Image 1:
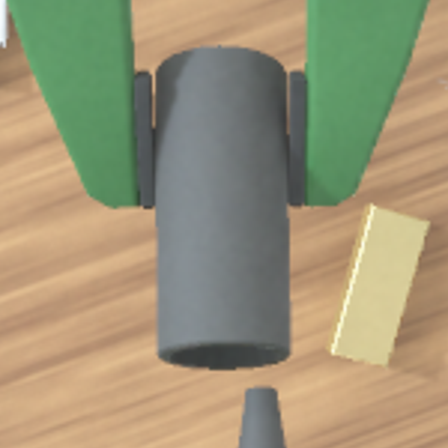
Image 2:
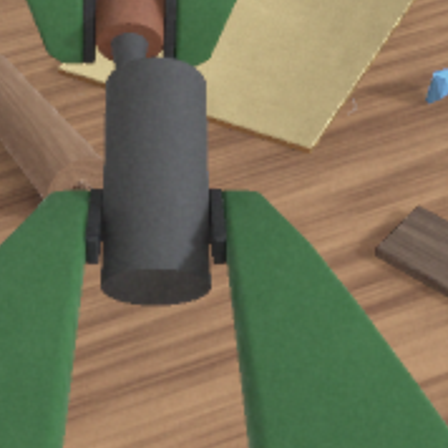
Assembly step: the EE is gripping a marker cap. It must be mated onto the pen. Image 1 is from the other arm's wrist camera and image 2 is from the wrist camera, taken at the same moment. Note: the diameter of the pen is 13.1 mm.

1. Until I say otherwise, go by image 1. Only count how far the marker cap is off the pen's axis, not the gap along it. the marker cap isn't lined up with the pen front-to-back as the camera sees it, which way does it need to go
back, away from the camera
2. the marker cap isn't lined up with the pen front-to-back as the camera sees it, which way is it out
forward, toward the camera
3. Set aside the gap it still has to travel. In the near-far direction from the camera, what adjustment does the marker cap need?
Move it farther from the camera.
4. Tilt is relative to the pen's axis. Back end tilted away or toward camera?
away
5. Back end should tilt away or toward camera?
toward
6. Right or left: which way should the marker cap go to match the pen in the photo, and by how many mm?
Right, 4.6 mm
